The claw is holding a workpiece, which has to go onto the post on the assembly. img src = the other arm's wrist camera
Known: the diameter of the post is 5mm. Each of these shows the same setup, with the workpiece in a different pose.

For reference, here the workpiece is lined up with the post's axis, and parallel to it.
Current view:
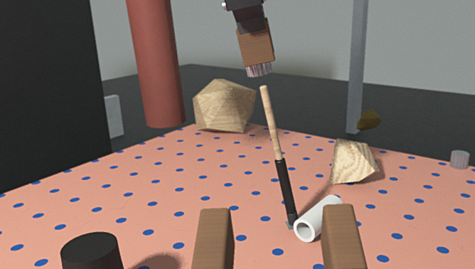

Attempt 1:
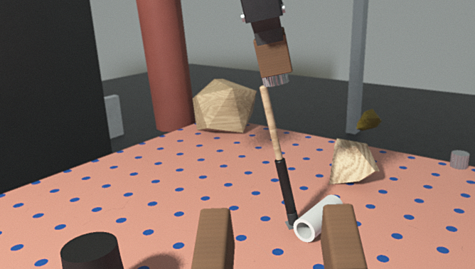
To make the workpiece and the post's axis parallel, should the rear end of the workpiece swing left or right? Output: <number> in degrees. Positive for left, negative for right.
1

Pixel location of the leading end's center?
(276, 83)
